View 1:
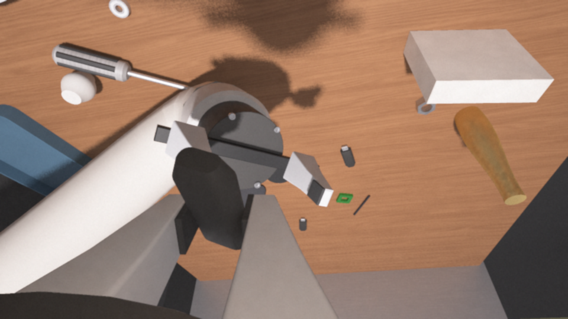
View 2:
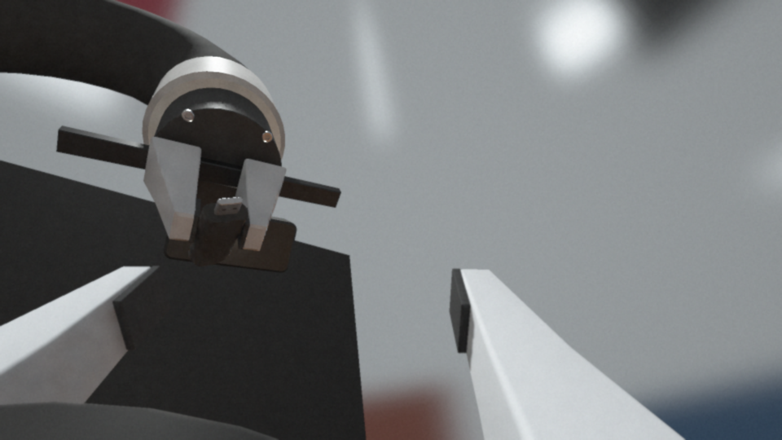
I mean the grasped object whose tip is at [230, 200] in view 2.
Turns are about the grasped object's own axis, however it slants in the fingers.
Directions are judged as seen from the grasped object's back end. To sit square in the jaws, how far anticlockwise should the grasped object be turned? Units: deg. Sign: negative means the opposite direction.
+19.4

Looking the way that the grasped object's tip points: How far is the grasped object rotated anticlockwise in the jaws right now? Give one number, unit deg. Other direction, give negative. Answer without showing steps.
-19.4

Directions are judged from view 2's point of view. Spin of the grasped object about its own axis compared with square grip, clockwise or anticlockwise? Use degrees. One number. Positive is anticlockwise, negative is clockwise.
+19.4
